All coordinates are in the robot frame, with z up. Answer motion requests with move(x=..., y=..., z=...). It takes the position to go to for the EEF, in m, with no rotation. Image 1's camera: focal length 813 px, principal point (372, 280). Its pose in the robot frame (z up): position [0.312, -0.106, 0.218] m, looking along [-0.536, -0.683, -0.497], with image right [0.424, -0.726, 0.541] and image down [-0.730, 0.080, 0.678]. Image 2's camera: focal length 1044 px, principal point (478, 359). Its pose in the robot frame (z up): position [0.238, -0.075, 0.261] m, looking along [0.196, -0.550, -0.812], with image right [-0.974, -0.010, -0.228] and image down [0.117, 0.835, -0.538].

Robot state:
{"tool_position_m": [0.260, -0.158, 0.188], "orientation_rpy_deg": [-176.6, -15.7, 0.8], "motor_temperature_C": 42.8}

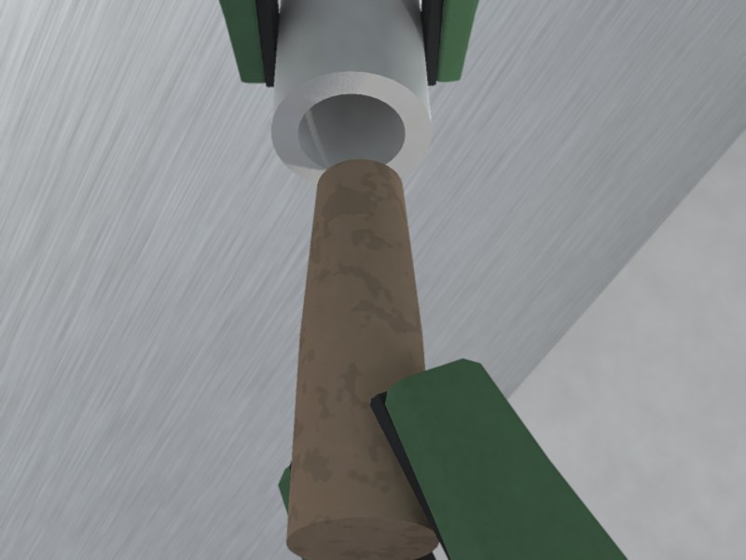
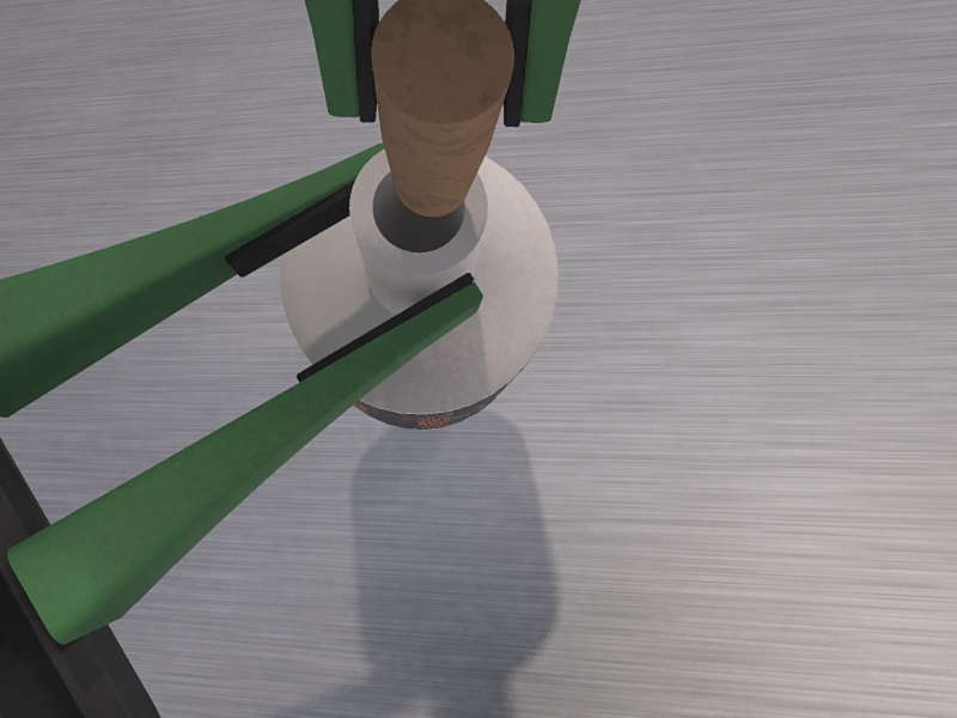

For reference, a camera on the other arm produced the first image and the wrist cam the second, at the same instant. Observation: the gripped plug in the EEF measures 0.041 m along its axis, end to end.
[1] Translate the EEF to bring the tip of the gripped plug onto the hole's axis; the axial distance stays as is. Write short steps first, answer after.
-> Now at [0.260, -0.158, 0.188]
Move by [0.002, 0.002, 0.000]
x: 0.260 + 0.002 = 0.262
y: -0.158 + 0.002 = -0.156
z: 0.188 + 0.000 = 0.188
Final answer: move(x=0.262, y=-0.156, z=0.188)

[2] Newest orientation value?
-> [-176.6, -15.7, 0.8]

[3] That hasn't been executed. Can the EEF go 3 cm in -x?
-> move(x=0.230, y=-0.158, z=0.188)
